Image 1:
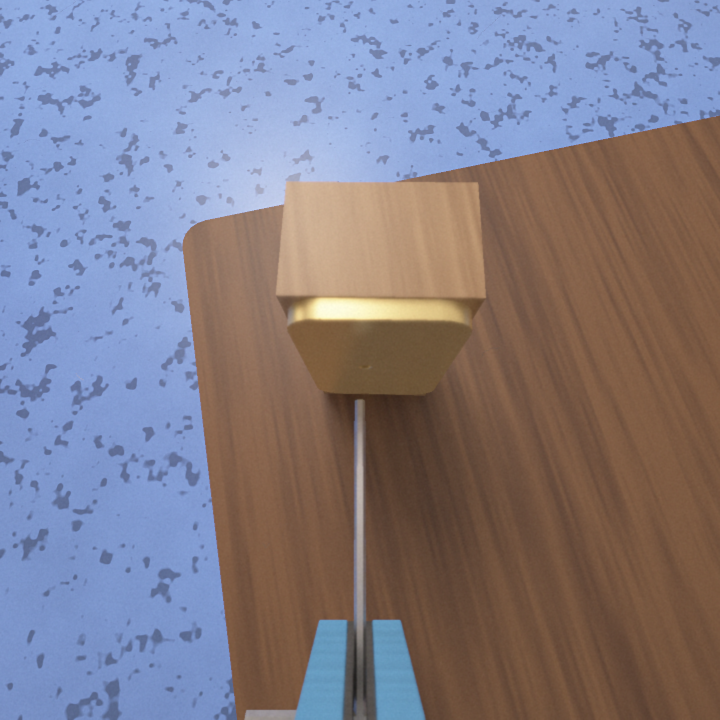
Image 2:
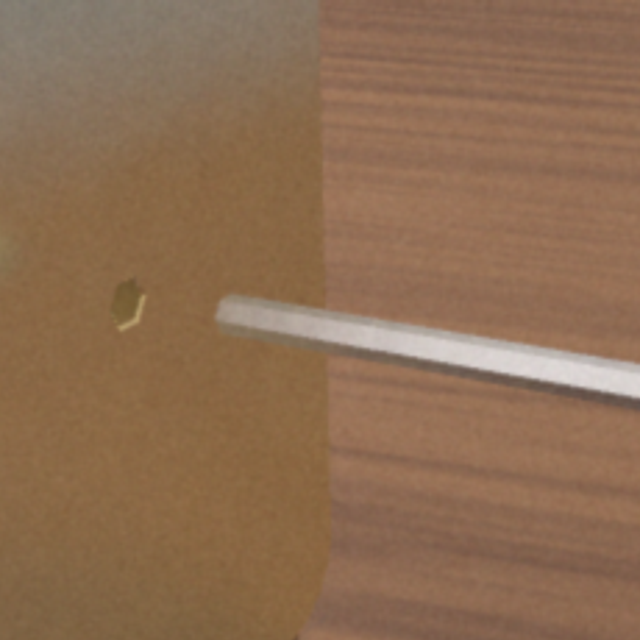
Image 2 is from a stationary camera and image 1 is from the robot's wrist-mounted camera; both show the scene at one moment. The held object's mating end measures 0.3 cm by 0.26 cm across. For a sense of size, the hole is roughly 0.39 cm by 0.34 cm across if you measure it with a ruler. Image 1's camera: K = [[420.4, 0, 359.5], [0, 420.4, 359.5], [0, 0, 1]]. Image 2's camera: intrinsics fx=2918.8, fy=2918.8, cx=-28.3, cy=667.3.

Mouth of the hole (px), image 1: x=365, y=367
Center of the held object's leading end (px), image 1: x=359, y=400
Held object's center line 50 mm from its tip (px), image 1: x=359, y=594
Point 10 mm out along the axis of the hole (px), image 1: x=364, y=399
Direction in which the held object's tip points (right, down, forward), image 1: [0.00, -0.94, 0.33]
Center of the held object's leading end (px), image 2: x=225, y=313
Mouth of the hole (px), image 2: x=127, y=303
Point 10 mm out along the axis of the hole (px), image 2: x=230, y=329
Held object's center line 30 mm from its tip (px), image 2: x=581, y=377
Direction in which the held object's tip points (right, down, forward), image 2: [-0.75, -0.22, 0.63]
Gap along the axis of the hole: 10.6 mm
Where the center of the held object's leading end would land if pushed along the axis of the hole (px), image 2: x=115, y=285
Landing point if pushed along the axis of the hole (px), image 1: x=360, y=365
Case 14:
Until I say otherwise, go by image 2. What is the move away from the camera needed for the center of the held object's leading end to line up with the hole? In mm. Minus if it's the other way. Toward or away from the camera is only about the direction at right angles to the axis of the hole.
+2.0
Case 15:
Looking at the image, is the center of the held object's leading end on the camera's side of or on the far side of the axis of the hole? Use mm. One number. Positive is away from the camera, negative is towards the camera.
-2.0
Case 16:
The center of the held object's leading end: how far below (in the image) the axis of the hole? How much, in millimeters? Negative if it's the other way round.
-1.1
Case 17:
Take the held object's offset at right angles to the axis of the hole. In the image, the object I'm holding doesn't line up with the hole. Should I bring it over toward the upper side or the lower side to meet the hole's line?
lower
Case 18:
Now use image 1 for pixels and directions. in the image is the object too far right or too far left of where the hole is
too far left
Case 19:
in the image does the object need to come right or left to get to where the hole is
right
